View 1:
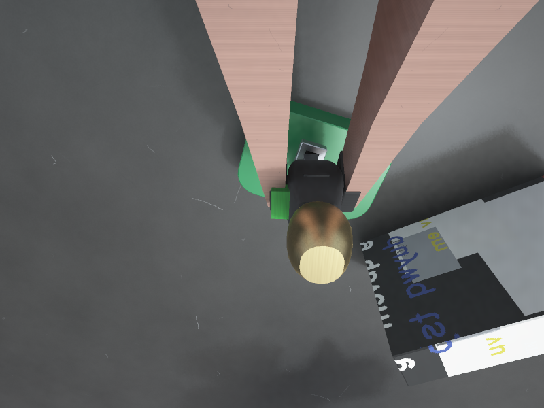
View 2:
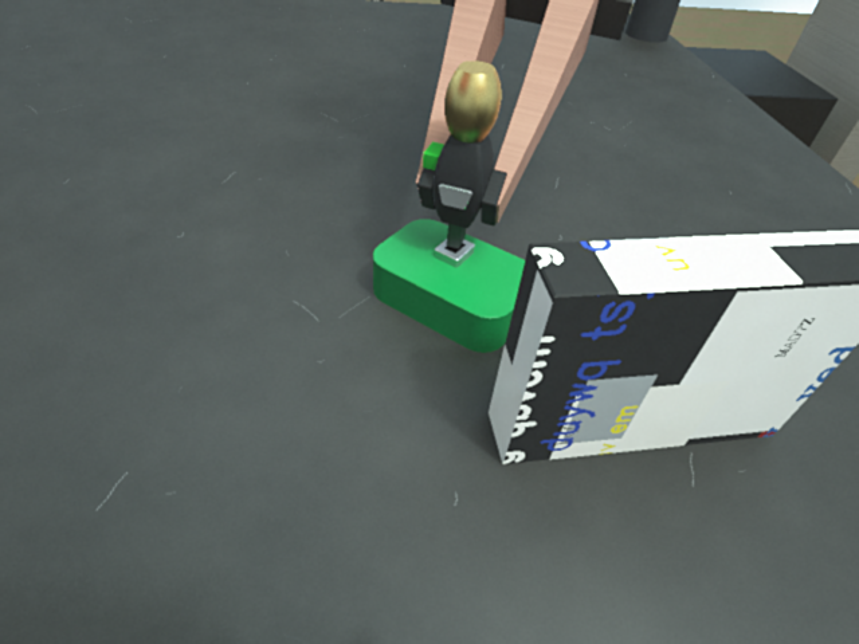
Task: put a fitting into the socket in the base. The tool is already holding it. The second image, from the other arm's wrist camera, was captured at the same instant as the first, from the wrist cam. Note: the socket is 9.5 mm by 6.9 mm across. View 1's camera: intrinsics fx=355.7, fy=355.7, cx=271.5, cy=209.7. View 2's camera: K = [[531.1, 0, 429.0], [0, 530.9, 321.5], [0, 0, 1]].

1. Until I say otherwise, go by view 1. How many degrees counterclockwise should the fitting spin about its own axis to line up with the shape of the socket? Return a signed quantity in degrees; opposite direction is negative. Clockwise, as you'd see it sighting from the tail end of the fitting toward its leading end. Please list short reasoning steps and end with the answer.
Across its leading end, its midline runs from (303, 162) to (316, 162)
Matched to the socket, that would run from (303, 160) to (315, 164)
So it's rolled about 15° counterclockwise
Answer: -15
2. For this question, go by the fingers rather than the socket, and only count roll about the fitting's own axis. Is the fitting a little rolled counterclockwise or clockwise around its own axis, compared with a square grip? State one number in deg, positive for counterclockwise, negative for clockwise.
-1
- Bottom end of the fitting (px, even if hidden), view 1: (309, 162)
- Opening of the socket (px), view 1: (309, 160)
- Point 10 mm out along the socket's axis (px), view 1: (310, 168)
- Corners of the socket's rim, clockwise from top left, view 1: (306, 150), (319, 154), (312, 171), (300, 167)
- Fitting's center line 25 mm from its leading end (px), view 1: (312, 184)
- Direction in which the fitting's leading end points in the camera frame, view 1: [0.05, -0.50, 0.87]
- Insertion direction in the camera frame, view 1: [0.05, -0.51, 0.86]
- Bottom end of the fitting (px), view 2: (455, 242)
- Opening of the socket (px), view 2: (455, 246)
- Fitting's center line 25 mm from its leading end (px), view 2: (461, 196)
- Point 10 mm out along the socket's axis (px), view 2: (457, 229)
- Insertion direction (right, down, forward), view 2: [-0.06, 0.71, 0.70]
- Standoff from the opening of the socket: 2.6 mm
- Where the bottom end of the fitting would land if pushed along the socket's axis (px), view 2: (455, 246)
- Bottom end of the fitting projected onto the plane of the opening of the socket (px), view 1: (309, 160)
